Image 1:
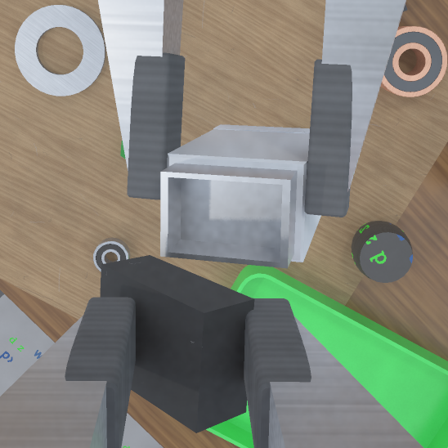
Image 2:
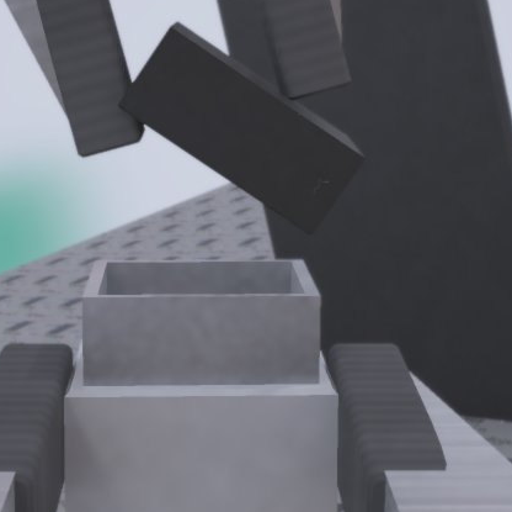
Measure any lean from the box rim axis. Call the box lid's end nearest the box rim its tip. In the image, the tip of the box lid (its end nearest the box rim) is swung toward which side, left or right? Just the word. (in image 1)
right
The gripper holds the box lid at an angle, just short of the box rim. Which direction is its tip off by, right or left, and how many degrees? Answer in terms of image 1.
Right, 34 degrees
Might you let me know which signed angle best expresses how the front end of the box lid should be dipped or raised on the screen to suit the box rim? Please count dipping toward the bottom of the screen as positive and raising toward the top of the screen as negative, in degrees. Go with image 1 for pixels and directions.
-3°
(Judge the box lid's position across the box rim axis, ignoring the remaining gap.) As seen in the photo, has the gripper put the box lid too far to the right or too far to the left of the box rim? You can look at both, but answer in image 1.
It has put it too far to the left.
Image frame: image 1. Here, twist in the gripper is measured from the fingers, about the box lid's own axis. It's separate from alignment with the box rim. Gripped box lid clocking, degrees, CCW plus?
-4°
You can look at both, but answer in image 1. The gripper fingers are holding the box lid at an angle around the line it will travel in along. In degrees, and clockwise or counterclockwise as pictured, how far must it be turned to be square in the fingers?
4 degrees, counterclockwise
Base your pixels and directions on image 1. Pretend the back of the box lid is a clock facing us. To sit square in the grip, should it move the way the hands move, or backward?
It should move backward, 4°.
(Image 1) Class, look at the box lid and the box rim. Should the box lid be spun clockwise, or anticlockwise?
anticlockwise
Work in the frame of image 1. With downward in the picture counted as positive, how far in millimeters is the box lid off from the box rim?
+20 mm
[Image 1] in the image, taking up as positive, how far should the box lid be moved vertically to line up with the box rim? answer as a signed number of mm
+20 mm
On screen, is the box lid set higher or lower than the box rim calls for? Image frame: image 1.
lower
